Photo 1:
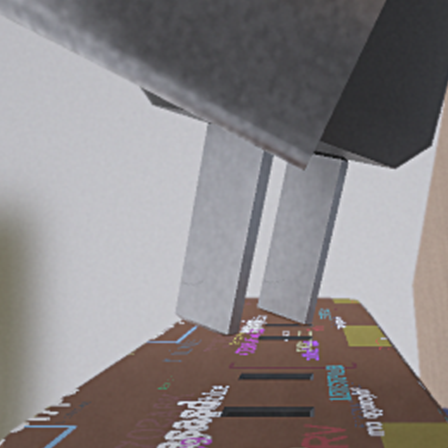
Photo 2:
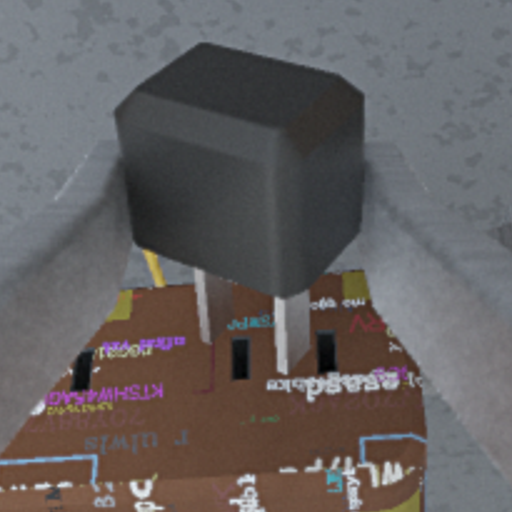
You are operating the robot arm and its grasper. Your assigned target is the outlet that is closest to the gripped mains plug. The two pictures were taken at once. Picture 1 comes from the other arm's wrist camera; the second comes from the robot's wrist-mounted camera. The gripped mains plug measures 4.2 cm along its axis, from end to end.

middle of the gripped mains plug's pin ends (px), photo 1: (248, 322)
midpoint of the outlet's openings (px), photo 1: (272, 392)
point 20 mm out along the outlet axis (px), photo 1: (270, 175)
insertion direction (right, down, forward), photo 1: [0.00, 0.98, 0.18]
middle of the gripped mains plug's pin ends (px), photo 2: (255, 346)
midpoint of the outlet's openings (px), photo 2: (283, 354)
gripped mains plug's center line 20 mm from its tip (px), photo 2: (248, 232)
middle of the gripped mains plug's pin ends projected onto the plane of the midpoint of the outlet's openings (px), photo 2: (261, 370)
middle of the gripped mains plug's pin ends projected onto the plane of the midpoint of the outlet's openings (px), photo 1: (249, 383)
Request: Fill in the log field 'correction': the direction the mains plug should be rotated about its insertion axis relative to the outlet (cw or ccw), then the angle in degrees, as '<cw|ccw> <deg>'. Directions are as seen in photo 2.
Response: ccw 31.5
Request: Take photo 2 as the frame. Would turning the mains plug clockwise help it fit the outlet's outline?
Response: No.
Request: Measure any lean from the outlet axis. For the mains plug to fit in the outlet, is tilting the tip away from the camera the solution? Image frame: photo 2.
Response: Yes
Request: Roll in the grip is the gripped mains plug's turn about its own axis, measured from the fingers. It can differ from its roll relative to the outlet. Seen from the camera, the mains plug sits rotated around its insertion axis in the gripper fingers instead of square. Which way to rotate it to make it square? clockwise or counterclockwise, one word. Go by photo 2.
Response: counterclockwise
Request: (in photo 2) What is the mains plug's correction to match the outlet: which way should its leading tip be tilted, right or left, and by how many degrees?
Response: Right, 5.8 degrees
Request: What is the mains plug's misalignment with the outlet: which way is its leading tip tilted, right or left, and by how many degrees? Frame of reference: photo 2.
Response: Left, 5.8 degrees
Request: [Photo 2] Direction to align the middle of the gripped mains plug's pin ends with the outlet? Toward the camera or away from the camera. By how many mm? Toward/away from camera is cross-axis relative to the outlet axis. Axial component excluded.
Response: away, 2 mm
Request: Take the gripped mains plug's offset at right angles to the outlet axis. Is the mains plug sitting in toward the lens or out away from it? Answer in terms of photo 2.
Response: in
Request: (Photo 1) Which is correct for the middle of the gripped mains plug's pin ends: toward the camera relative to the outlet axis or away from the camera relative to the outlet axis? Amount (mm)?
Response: away, 4 mm
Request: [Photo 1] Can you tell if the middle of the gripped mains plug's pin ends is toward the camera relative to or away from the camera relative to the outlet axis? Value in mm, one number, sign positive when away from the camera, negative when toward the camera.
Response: 4
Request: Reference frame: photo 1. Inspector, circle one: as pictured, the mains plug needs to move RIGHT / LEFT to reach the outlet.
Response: Right
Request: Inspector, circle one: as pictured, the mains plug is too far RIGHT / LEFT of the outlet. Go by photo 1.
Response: Left
